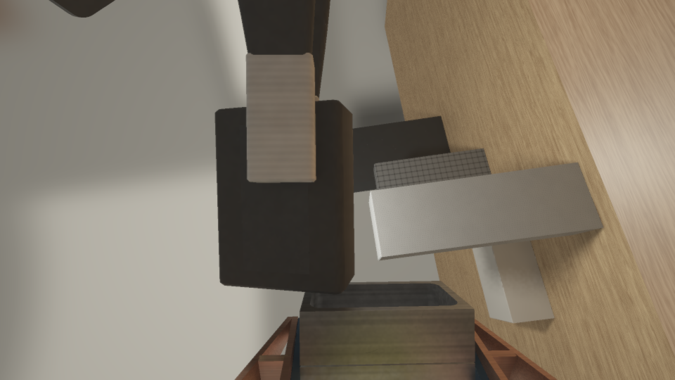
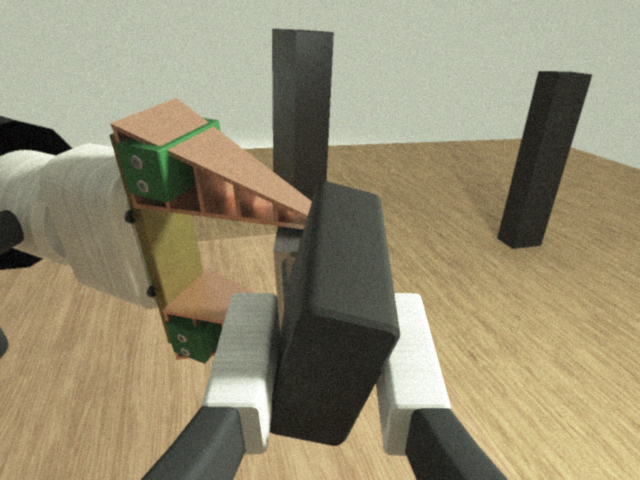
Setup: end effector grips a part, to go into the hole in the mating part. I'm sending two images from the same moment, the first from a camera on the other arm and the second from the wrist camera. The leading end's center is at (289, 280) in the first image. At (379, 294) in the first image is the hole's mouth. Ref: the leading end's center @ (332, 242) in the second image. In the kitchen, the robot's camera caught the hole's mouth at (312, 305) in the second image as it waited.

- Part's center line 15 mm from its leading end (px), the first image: (288, 229)

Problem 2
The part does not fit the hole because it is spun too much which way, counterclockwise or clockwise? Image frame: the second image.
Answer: clockwise

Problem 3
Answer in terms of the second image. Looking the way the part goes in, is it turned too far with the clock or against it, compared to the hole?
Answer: With it

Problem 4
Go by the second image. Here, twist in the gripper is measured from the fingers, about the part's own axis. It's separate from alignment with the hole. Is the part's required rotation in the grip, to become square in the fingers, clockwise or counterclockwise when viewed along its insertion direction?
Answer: Counterclockwise

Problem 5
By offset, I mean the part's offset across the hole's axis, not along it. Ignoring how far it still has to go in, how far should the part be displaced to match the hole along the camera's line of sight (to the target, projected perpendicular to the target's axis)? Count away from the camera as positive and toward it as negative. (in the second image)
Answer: +25.7 mm

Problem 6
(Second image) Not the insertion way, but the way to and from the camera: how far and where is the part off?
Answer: 25.7 mm too close to the camera
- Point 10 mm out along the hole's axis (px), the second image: (311, 327)
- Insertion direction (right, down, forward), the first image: [0.01, 1.00, 0.00]
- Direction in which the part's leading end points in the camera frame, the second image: [0.05, -0.55, 0.84]
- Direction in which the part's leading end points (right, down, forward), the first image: [0.02, 1.00, 0.03]
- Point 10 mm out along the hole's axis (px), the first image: (379, 257)

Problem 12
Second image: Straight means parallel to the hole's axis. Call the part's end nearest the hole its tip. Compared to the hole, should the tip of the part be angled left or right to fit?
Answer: Left.

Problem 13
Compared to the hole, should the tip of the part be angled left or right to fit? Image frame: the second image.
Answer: Left.
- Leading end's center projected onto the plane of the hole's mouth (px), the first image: (289, 288)
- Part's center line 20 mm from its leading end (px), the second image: (329, 288)
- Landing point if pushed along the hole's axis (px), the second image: (331, 237)

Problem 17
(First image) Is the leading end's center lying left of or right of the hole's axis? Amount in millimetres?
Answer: 25.7 mm left

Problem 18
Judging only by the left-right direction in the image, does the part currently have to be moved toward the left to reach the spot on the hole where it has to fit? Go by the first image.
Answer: No
